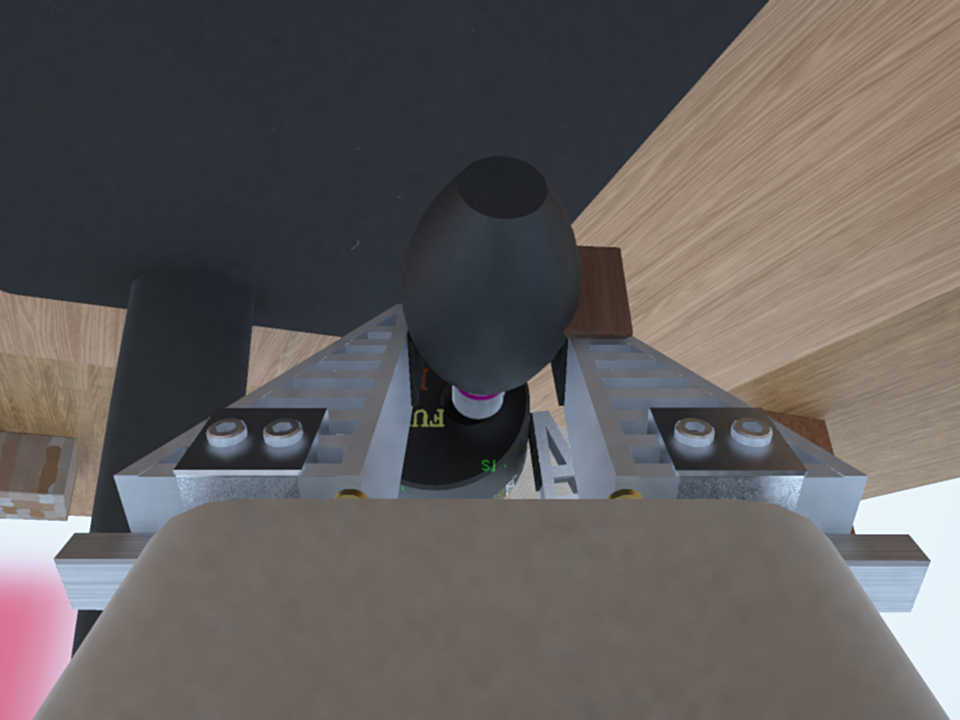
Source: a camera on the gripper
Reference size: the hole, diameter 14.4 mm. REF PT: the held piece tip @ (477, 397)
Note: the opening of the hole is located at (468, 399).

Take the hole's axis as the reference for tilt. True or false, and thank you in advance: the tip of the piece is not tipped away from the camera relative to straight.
True

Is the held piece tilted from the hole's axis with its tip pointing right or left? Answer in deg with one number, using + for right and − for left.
-7

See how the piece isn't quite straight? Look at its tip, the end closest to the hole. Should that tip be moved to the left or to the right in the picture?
Right

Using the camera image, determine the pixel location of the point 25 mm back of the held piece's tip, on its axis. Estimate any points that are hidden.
(484, 342)

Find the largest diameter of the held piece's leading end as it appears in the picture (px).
48

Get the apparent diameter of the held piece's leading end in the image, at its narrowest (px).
42

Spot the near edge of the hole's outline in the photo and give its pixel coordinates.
(471, 425)

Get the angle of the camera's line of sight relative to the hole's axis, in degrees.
24

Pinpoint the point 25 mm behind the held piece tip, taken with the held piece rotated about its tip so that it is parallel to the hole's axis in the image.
(472, 352)

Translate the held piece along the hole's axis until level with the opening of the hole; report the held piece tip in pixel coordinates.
(477, 398)
